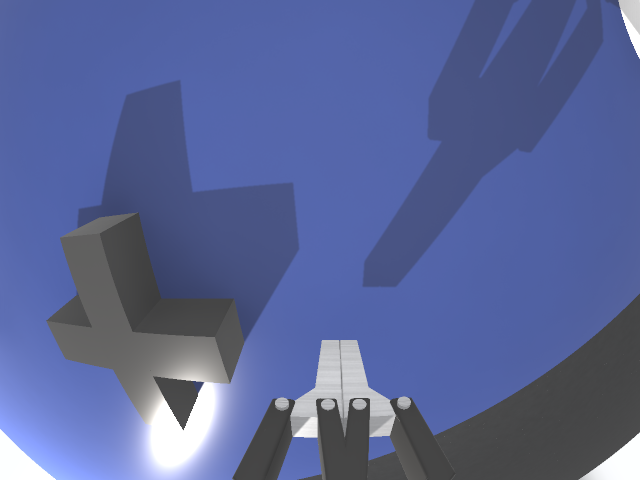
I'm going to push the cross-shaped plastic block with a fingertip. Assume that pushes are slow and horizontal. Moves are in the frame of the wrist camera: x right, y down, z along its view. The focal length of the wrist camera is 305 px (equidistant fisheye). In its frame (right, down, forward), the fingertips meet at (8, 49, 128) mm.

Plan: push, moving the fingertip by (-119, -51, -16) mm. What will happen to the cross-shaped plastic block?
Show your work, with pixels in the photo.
The push goes from (339, 351) to (82, 235).
In the photo, it goes mostly left.
The center of mass is at (135, 334).
The push's line passes above the center of mass.
Pushing left, above the center of mass, turns it counterclockwise.
Answer: It slides, and turns counterclockwise by about 45° (seen from above).

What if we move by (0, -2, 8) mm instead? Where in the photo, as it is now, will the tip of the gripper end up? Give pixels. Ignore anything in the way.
(338, 340)

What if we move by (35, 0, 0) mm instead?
(415, 347)

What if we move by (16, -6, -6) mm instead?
(378, 341)

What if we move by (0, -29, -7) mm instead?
(340, 289)
